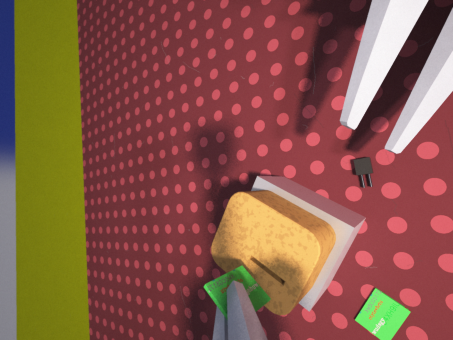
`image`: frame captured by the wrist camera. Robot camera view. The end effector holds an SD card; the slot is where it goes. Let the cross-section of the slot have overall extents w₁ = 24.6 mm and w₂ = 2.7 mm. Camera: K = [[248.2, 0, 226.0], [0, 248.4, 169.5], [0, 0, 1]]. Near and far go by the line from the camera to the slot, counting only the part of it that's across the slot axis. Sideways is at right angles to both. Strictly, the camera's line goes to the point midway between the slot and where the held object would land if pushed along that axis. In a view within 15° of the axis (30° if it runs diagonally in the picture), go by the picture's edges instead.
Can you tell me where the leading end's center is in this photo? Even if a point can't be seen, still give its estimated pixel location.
[255, 282]

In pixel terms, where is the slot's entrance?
[265, 269]

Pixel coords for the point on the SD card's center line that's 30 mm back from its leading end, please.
[221, 304]

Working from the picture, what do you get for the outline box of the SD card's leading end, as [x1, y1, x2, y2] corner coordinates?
[240, 265, 271, 301]

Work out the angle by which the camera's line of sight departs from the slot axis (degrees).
33°

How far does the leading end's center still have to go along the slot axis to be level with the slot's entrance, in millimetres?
8.4 mm

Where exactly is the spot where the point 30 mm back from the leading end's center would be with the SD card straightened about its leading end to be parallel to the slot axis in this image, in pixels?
[224, 303]

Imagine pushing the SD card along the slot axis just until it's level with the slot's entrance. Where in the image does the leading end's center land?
[262, 277]

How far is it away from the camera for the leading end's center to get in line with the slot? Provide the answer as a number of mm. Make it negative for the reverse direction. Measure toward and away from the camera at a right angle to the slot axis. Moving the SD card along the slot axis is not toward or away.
-5.3

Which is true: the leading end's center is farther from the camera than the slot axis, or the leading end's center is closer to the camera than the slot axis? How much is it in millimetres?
farther, 5.3 mm

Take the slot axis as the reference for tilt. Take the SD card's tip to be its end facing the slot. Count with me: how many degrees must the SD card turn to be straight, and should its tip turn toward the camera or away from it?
4 degrees, away from the camera.

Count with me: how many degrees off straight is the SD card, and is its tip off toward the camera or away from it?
4 degrees, toward the camera.

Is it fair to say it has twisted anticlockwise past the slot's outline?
No
